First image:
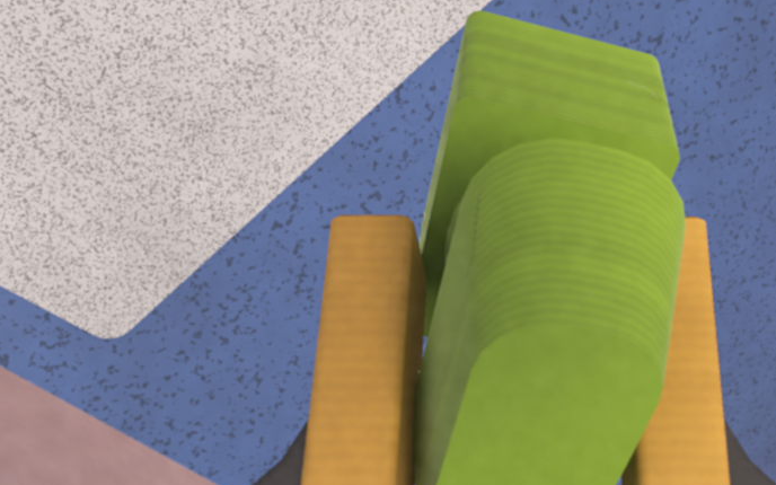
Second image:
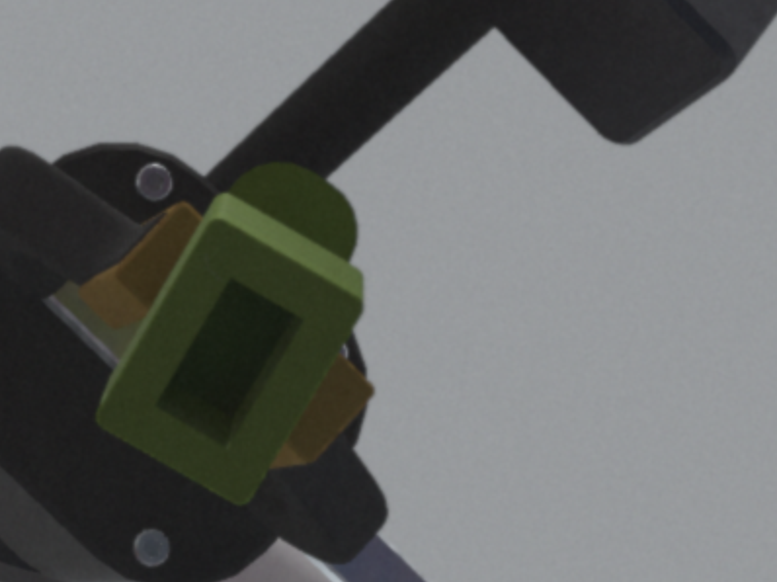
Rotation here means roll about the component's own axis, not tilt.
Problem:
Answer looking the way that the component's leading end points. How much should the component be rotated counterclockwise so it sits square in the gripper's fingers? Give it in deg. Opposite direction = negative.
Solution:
15
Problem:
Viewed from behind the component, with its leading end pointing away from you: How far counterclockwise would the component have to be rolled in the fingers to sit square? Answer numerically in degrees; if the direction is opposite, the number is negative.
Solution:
15
